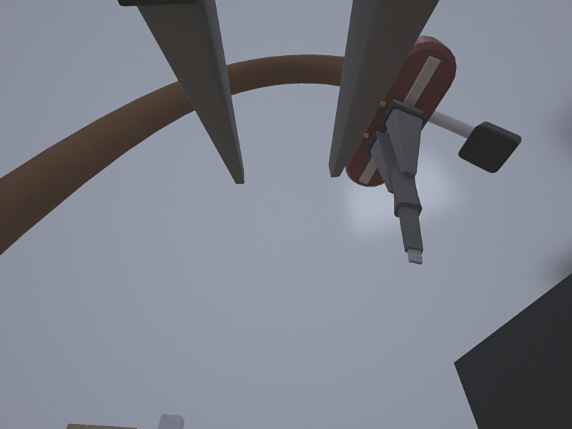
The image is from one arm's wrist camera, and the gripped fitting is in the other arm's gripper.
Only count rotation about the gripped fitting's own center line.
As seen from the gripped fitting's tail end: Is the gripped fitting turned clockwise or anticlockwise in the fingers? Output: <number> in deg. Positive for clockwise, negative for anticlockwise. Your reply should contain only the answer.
+14
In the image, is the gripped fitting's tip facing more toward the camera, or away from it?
Toward
